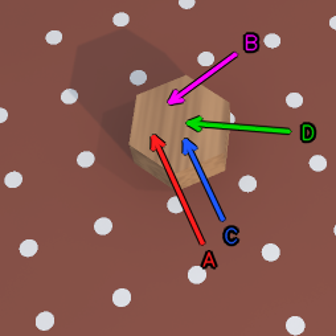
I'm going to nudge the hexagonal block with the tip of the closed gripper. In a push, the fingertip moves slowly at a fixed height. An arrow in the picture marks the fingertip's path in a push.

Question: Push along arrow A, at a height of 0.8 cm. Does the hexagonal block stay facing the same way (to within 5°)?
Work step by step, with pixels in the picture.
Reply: The push goes from (202, 243) to (153, 137).
In the picture, it goes mostly up.
The center of mass is at (181, 133).
The push's line passes left of the center of mass.
Pushing up, left of the center of mass, turns it clockwise.
Answer: No.
